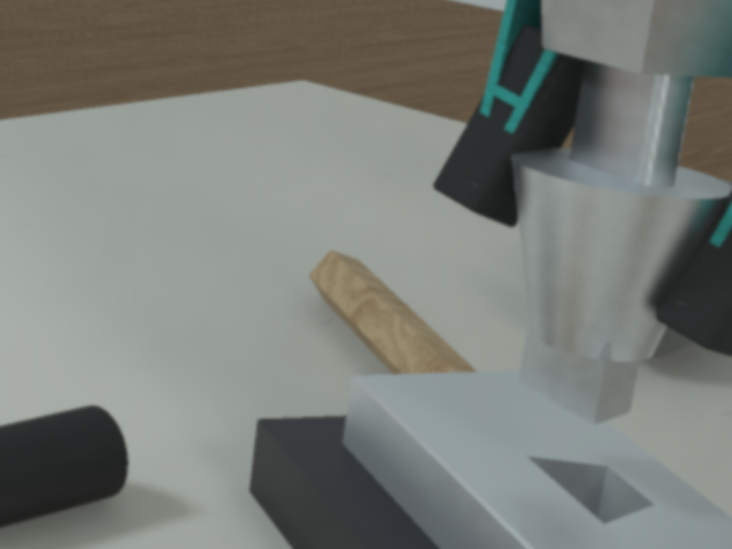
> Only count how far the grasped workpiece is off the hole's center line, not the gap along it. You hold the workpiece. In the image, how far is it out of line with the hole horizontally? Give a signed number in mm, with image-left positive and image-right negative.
+5.0 mm
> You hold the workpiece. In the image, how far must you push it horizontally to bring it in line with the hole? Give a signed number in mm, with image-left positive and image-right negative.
-5.0 mm
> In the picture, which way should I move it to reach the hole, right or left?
right
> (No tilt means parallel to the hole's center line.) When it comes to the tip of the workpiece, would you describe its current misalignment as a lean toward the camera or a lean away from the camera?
Toward
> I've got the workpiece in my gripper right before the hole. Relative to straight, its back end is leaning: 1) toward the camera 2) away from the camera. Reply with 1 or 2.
2
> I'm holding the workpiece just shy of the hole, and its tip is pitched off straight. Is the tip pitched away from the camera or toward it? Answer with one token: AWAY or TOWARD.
TOWARD
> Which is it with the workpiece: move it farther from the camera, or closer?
Move it closer to the camera, 4.1 mm.
